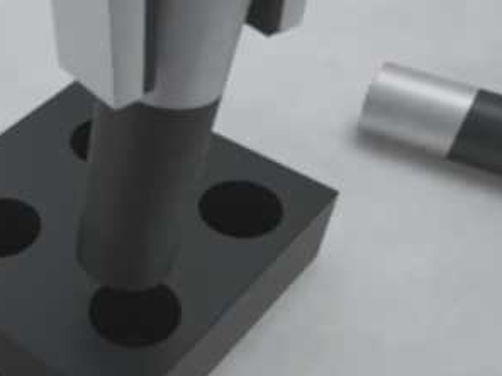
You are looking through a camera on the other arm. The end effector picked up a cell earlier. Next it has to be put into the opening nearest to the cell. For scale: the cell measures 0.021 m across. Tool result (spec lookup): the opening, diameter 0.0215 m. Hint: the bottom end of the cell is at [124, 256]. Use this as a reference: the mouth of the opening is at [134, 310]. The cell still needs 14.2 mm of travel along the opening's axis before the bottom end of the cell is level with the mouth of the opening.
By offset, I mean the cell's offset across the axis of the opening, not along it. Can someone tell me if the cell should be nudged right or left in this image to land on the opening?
It should be nudged right.
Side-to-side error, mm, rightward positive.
-2.8 mm
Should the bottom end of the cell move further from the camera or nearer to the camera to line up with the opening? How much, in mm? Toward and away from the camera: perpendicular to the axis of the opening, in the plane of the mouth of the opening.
3.0 mm nearer
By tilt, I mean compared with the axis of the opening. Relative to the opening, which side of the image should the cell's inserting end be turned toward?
Right
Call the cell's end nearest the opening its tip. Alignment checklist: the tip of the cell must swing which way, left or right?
right
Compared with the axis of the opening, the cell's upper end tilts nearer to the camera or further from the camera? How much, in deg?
3 deg further
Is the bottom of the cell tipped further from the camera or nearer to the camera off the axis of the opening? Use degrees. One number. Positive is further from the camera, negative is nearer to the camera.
-3
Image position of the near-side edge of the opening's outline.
[133, 348]
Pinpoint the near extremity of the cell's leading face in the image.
[122, 291]
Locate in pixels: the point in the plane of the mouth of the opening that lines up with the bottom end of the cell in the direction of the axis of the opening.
[123, 300]
